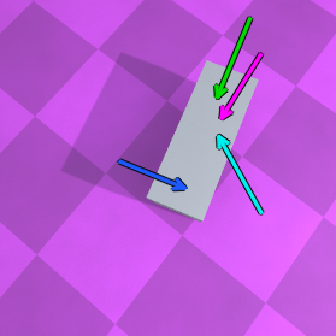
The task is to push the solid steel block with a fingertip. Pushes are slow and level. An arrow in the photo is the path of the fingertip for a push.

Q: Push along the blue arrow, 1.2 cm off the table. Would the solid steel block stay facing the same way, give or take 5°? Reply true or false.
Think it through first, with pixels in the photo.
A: The push goes from (120, 161) to (184, 187).
In the photo, it goes mostly right.
The center of mass is at (203, 145).
The push's line passes below the center of mass.
Pushing right, below the center of mass, turns it counterclockwise.
Answer: false
